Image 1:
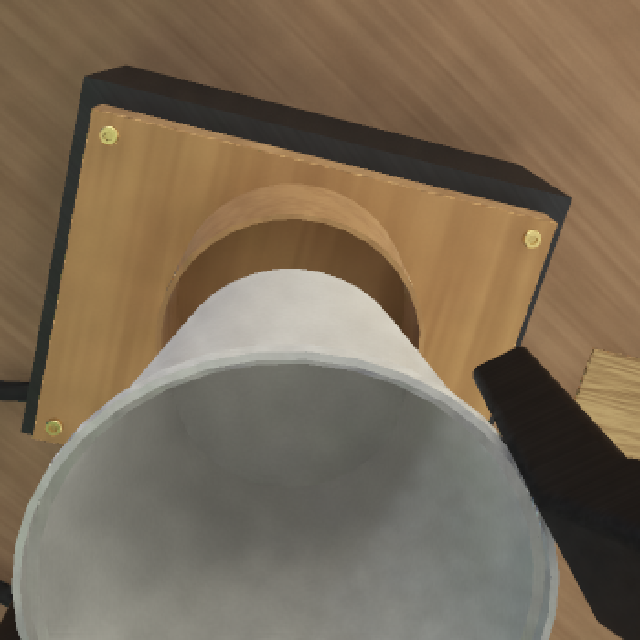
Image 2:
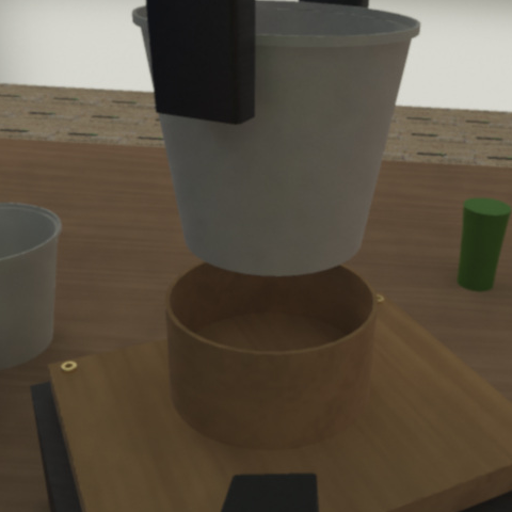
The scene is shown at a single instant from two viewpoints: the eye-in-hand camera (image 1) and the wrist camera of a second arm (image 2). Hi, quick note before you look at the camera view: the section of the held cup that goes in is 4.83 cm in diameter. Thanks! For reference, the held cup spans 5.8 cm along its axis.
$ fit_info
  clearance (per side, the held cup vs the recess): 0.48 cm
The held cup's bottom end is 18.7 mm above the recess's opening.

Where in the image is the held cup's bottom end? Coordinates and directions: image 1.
[290, 383]
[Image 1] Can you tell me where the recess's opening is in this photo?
[290, 343]
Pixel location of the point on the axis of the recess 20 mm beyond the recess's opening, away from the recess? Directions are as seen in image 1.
[290, 386]
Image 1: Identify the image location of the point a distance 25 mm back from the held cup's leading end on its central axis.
[289, 453]
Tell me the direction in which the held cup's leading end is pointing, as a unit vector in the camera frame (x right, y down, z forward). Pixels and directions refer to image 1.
[-0.01, -0.25, 0.97]
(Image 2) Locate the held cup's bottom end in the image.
[273, 235]
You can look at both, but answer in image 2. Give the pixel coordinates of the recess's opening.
[272, 294]
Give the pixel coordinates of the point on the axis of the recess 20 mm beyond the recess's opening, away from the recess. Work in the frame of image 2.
[273, 230]
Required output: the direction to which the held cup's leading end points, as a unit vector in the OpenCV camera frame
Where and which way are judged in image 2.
[-0.05, 0.90, 0.42]
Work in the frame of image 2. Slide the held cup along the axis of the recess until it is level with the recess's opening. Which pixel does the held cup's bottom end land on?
[272, 294]
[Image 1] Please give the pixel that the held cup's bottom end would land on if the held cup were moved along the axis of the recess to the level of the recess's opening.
[290, 343]
